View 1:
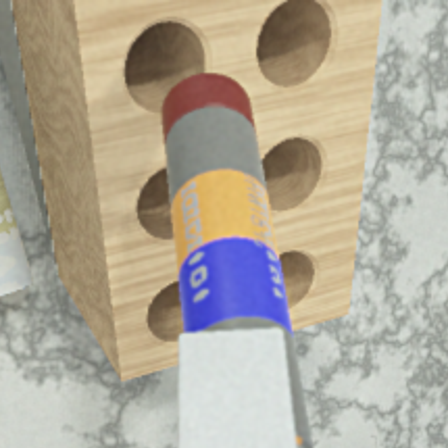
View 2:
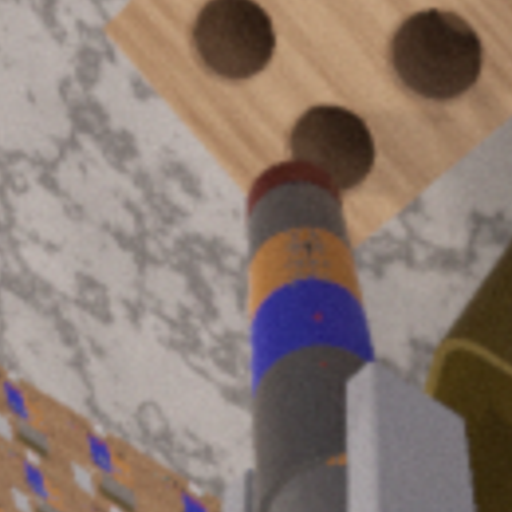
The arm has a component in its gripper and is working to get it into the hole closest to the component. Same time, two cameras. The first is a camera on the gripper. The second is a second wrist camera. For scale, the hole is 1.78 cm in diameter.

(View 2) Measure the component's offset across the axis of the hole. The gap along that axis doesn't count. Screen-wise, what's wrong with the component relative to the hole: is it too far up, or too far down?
It's too far down on the screen.
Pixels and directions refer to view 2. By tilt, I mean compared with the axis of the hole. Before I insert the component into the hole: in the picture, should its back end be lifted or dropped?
Lifted
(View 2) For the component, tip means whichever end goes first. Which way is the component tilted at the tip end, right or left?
Left
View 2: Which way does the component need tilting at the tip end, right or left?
Right
